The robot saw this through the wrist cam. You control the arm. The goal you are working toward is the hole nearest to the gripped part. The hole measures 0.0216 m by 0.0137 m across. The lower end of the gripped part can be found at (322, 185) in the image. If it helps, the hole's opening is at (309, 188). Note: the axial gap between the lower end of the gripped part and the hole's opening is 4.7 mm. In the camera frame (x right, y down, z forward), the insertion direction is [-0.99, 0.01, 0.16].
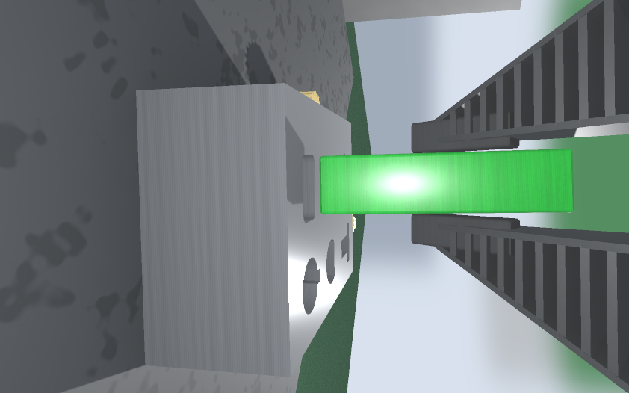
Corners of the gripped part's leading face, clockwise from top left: (319, 158), (325, 159), (326, 210), (320, 212)
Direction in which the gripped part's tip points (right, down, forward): [-0.99, 0.02, 0.13]
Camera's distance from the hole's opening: 12.2 cm
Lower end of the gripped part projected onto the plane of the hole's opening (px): (308, 185)
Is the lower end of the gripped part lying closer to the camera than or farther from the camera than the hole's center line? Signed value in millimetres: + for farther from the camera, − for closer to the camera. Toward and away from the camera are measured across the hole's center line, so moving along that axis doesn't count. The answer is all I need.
-1
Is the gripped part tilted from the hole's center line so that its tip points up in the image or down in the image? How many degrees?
Down, 1°
